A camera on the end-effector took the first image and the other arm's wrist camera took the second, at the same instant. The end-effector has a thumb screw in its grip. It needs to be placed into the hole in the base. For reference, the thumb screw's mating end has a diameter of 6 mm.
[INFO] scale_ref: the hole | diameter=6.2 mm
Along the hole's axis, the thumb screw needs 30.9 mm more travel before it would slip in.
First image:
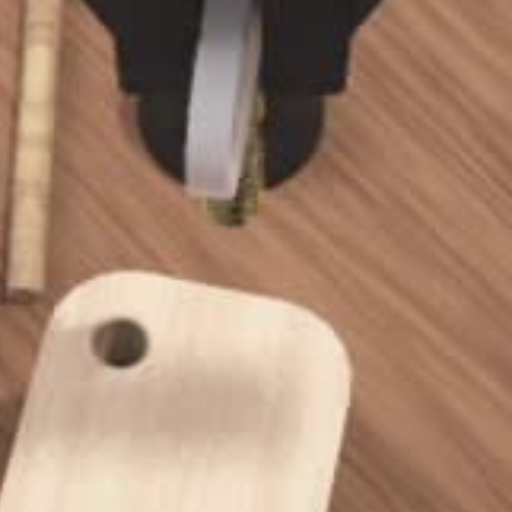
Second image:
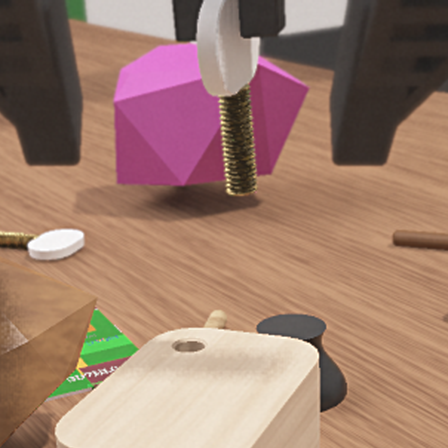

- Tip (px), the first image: (231, 201)
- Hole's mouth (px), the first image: (121, 341)
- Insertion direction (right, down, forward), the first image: [-0.03, 0.31, 0.95]
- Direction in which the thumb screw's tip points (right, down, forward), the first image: [0.00, 0.26, 0.96]
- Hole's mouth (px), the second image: (189, 344)
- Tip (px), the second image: (242, 190)
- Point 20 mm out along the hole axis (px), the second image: (182, 249)
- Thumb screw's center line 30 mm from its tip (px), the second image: (228, 21)
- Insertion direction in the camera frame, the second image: [0.06, 0.88, 0.47]
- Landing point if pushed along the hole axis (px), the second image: (248, 343)
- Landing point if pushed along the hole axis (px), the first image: (223, 329)
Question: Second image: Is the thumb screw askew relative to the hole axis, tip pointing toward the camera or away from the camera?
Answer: Away
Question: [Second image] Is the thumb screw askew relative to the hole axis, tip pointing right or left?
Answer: Right
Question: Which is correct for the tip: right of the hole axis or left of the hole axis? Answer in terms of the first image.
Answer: Right
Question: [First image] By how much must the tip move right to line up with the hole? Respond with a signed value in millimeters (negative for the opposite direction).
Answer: -11.8
